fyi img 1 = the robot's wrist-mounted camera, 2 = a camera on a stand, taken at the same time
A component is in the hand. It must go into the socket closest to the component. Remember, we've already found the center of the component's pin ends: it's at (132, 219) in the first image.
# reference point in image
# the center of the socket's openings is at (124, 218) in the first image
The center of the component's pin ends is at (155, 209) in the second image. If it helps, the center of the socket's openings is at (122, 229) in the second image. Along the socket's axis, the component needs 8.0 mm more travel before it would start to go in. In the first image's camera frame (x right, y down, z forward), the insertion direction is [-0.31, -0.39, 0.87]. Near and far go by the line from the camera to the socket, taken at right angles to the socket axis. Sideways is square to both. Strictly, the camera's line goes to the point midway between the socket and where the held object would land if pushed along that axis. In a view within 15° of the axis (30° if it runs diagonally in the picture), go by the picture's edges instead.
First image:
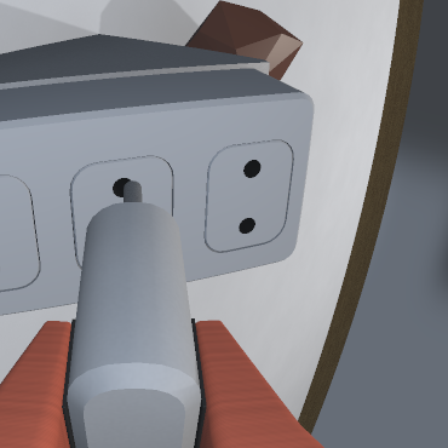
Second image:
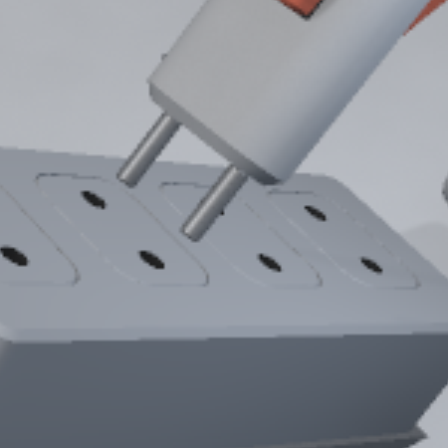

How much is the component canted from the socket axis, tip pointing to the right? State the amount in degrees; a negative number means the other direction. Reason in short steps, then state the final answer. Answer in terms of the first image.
Tip at (132, 219)
50 mm back along its center line: (133, 375)
If it were straight, that would be at (210, 351)
The difference has a component of 78.2 px to the left
At about 5.61 px/mm, that's 78.2 / 5.61 = 13.9 mm
Its tail end leans asin(13.9 / 50) = 16° that way, so its tip points to the right
So: 16
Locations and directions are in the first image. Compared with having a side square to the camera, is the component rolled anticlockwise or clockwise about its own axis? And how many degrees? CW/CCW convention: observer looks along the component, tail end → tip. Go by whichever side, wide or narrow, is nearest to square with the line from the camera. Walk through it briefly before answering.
Across its tip, its midline runs from (124, 219) to (141, 219)
Square to the camera, that would run from (124, 219) to (141, 219)
So it's rolled about 0°
So: 0°
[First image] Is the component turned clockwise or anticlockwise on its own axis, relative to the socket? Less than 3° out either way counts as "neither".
neither
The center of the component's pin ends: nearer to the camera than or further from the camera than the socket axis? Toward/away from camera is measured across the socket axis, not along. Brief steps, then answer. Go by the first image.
The first image: tip at (132, 219), socket at (124, 218)
The second image: tip at (155, 209), socket at (122, 229)
Let g be the gap along the axis, d the offset away from the first image's camera, and s the offset to the right in the first image
s ≈ 1.9 mm
In the first image it looks 1.2 mm out along the axis: 0.54 g + 0.84 d - 0.01 s = 1.2
In the second image it looks 6.5 mm out along the axis: 0.93 g + 0.07 d - 0.37 s = 6.5
Solving: g = 8.0 mm, d = -3.7 mm
So: Nearer
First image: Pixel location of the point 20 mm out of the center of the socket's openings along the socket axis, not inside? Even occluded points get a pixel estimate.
(145, 258)
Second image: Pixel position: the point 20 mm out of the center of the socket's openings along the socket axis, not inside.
(175, 145)
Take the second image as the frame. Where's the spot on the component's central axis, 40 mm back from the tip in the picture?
(289, 35)
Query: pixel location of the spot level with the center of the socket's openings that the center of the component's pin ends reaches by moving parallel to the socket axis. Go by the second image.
(134, 242)
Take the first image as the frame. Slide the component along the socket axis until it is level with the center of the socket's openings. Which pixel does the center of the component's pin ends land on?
(124, 205)
